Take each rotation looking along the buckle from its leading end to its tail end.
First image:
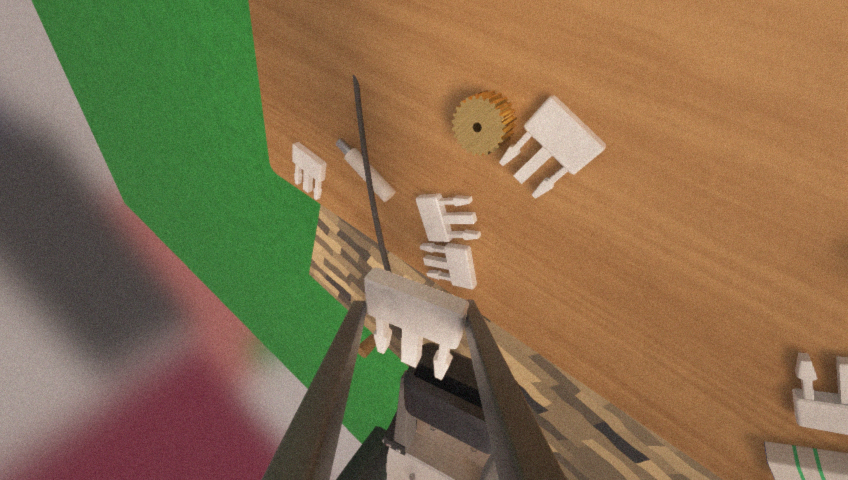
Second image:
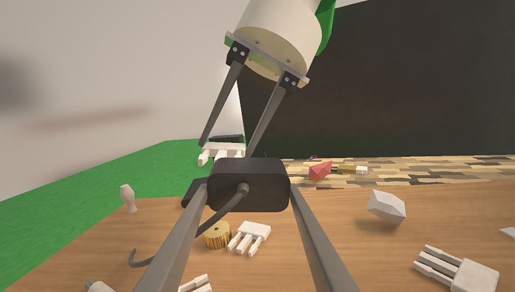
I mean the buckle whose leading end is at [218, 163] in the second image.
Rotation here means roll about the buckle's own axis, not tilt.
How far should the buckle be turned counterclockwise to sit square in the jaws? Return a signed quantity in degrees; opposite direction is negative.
-25
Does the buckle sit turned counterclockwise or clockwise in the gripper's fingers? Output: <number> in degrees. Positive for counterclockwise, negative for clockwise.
25
